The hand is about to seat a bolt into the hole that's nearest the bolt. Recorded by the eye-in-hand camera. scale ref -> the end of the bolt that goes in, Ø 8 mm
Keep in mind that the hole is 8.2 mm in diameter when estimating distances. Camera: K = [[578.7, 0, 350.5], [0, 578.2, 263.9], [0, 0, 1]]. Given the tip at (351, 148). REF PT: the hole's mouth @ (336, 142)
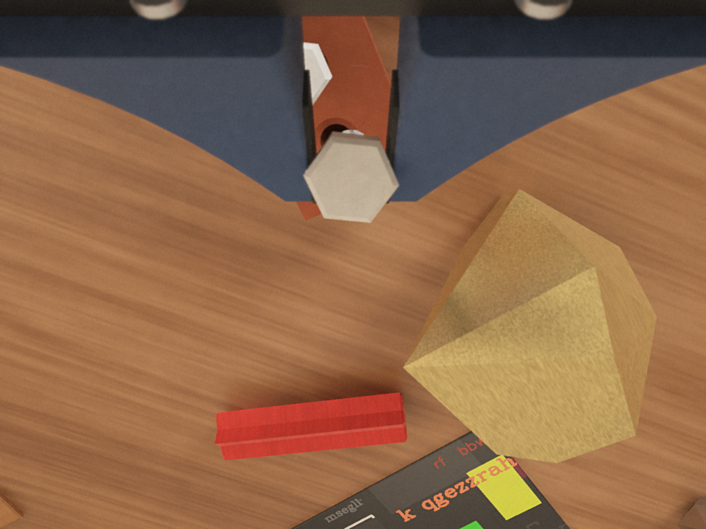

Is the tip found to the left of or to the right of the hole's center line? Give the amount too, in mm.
4.4 mm right
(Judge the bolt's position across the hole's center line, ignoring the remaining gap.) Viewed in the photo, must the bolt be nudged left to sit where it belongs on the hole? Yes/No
Yes
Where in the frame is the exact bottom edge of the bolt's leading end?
(351, 167)
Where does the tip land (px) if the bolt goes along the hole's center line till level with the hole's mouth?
(354, 129)
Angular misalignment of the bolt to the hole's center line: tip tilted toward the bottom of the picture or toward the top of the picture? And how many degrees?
4° down
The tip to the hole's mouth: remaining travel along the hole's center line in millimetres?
Can't tell exactly when looking along the axis: probably 9 to 24 mm. A look from the side would settle it.
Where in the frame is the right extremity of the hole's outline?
(353, 142)
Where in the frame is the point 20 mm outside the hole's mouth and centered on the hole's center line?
(330, 161)
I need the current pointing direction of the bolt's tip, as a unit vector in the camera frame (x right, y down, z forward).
[0.00, -0.33, 0.94]
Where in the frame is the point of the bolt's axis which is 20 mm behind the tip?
(351, 165)
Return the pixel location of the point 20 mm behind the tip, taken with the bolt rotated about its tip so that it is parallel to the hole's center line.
(346, 173)
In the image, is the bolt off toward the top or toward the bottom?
Top
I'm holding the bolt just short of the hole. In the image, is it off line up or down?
up
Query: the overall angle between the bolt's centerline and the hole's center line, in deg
5
